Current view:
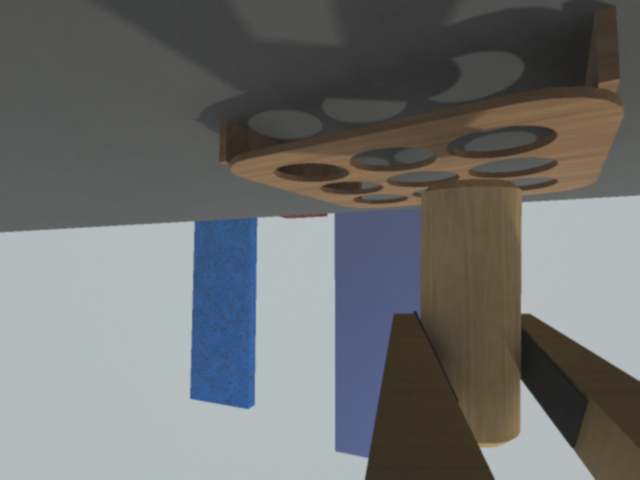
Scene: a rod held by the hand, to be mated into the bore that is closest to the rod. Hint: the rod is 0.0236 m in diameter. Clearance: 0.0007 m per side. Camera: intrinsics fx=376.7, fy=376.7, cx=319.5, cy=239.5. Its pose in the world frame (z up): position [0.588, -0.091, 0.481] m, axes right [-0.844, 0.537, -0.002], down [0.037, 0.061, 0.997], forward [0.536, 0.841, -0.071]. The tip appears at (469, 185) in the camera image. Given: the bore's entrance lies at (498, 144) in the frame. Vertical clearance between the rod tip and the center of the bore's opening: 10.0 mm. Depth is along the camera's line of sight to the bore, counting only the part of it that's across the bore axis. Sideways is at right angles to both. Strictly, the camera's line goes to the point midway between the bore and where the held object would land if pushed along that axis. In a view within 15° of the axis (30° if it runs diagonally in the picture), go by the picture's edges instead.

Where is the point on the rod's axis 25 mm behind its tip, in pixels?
(468, 283)
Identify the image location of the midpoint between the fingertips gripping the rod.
(457, 329)
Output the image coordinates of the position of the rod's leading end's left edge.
(429, 187)
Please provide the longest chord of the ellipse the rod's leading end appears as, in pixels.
83 px
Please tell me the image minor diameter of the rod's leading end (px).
11 px
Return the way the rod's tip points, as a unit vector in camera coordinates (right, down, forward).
[0.01, -1.00, 0.00]
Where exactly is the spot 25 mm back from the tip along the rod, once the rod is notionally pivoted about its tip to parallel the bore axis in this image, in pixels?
(471, 284)
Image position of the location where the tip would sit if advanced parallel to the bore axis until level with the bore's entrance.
(468, 146)
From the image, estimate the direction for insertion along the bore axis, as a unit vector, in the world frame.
[0.00, 0.00, -1.00]
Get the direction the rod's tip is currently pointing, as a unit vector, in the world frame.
[-0.04, -0.06, -1.00]
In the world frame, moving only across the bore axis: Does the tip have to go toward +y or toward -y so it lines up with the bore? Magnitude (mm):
+y, 2.1 mm
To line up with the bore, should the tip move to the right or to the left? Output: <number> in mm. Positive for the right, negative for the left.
7.0
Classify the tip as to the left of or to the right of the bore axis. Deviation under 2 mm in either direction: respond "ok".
Left
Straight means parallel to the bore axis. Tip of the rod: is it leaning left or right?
Right.
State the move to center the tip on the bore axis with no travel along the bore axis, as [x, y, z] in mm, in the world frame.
[-6.8, 2.1, 0.0]
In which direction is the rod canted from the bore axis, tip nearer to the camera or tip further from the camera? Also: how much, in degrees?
Nearer, 4°
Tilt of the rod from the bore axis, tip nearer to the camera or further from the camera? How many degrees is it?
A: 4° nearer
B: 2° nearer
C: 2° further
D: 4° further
A
